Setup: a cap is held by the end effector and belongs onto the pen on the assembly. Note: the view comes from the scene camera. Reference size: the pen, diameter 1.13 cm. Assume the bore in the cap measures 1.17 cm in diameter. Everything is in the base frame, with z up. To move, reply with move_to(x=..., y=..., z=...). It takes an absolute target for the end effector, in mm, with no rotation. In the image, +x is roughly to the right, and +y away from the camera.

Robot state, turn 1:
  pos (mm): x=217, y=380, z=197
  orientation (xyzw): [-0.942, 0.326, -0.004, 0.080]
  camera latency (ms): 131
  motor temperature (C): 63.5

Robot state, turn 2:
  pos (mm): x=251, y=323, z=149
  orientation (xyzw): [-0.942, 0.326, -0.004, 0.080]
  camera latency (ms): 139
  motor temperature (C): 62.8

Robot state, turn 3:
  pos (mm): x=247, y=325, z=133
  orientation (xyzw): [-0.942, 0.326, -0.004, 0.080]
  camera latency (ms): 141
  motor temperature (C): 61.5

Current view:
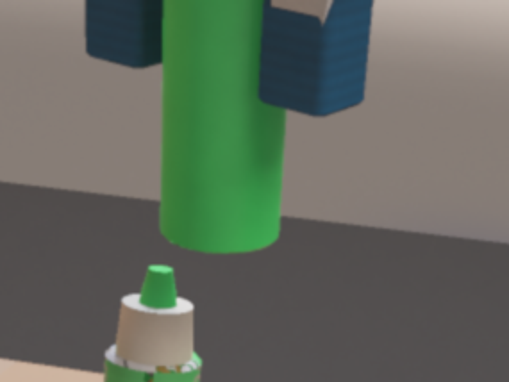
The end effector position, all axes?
x=247, y=325, z=133
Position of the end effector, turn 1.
x=217, y=380, z=197
